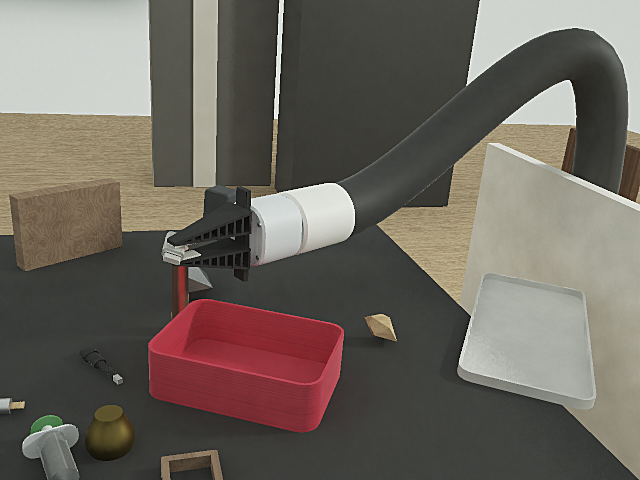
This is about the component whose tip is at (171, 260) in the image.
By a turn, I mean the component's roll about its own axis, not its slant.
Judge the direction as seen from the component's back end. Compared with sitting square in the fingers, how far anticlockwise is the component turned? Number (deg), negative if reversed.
19

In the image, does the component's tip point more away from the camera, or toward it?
Toward

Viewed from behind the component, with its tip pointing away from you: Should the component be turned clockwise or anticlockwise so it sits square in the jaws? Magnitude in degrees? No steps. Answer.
Clockwise, 19°

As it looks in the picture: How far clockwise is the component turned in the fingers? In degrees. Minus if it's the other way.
19

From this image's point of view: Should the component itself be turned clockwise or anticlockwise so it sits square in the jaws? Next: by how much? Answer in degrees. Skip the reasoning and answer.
Anticlockwise, 19°
